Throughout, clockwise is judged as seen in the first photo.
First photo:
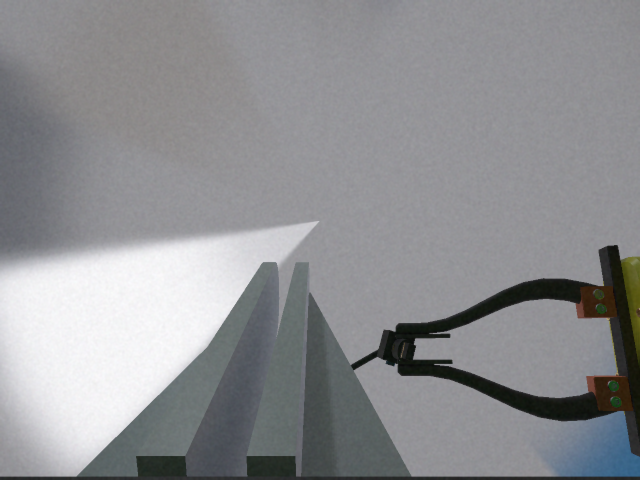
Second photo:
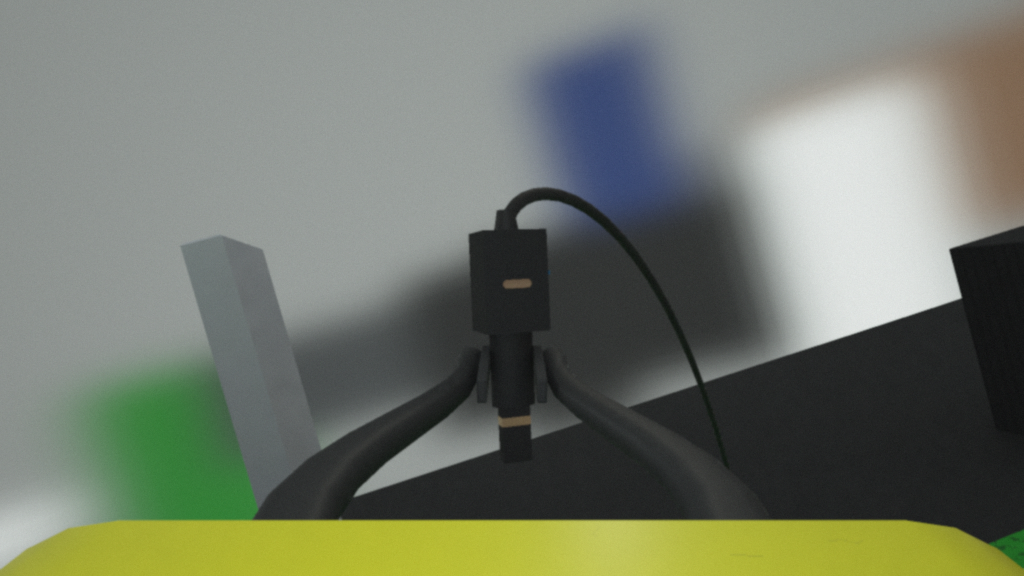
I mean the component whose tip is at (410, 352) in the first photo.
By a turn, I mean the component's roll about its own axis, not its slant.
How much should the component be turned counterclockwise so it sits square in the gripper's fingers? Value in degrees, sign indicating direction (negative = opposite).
17
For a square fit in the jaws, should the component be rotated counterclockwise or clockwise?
counterclockwise
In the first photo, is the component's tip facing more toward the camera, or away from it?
toward
